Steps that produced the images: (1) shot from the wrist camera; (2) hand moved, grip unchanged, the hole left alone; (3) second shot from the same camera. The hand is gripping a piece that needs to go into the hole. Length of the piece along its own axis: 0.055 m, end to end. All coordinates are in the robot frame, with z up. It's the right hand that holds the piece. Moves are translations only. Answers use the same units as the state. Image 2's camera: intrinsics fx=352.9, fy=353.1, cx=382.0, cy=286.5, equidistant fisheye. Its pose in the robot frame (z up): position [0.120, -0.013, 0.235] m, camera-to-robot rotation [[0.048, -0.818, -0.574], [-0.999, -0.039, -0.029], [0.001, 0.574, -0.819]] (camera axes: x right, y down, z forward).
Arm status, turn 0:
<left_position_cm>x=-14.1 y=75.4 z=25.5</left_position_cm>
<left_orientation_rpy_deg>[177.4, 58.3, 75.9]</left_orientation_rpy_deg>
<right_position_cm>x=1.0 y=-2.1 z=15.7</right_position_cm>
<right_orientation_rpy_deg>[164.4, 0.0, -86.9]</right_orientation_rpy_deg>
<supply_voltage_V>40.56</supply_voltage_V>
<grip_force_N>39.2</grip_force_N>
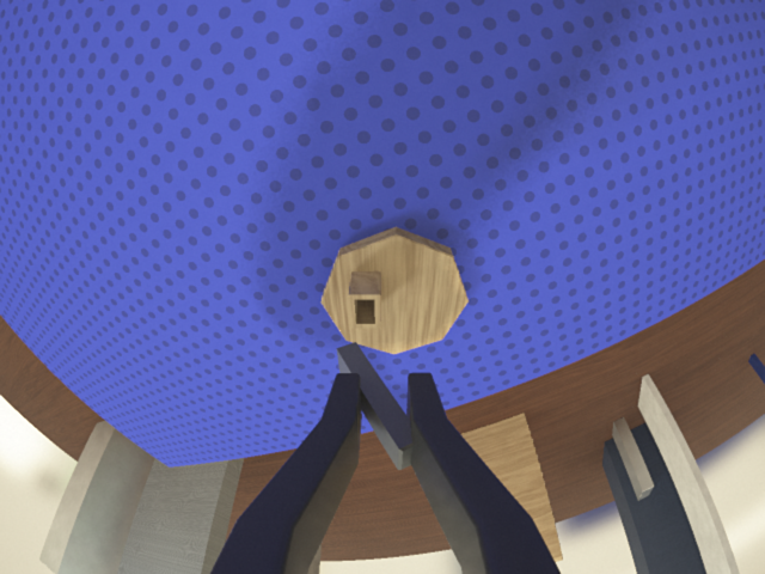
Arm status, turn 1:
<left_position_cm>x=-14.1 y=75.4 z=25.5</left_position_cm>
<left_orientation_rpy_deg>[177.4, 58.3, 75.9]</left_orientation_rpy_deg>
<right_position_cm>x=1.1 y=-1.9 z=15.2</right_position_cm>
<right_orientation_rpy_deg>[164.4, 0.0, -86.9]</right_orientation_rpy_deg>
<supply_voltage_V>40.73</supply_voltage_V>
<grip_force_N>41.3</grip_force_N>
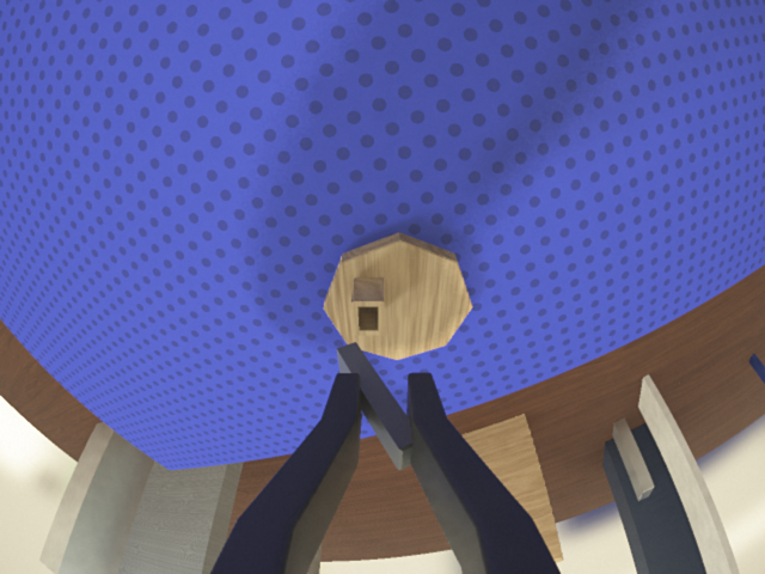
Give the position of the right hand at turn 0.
x=1.0 y=-2.1 z=15.7
